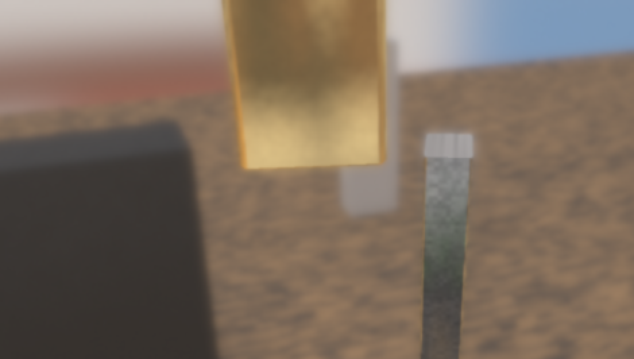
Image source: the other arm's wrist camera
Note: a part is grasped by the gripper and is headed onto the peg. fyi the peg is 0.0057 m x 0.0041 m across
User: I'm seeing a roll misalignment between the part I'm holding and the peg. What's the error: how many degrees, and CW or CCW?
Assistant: 9° CCW

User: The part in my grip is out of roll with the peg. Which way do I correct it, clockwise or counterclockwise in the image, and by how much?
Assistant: Clockwise, by 9°.

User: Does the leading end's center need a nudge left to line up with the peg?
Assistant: no

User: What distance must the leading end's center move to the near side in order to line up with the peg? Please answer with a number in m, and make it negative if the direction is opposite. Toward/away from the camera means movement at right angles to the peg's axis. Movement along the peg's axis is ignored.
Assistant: +0.0013

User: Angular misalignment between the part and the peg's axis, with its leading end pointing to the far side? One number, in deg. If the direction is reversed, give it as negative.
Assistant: 0

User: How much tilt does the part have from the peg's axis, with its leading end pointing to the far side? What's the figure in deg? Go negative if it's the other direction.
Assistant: 0

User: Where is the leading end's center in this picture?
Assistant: [314, 139]

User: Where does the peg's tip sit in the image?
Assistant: [448, 144]

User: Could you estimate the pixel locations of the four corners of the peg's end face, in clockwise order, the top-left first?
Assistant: [425, 132], [473, 133], [473, 158], [423, 157]

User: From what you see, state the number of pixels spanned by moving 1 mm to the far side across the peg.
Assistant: 4.4

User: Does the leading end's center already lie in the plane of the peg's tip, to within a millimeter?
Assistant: yes

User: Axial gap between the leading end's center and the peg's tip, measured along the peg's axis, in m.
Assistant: 0.0002 m

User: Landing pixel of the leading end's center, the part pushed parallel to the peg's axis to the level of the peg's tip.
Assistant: [314, 141]

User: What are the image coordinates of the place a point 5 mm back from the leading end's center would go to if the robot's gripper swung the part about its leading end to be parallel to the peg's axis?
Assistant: [310, 81]
